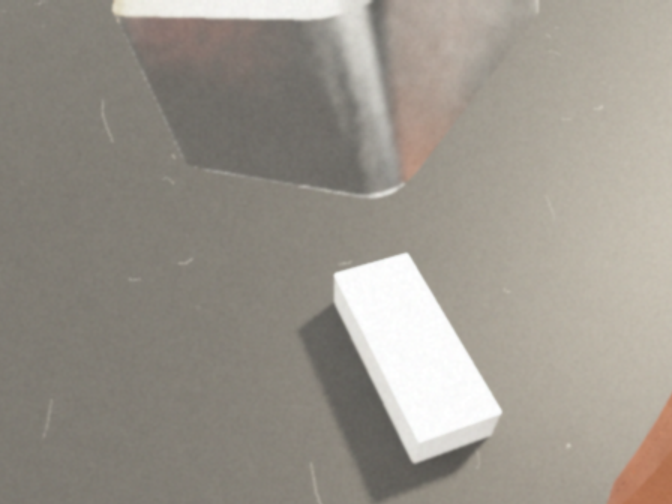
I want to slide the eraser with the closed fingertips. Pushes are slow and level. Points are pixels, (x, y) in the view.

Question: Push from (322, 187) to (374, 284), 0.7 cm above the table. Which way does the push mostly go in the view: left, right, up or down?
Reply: down

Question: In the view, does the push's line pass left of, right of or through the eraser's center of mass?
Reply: Through it

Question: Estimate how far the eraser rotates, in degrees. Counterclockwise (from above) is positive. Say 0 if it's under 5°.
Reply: 0
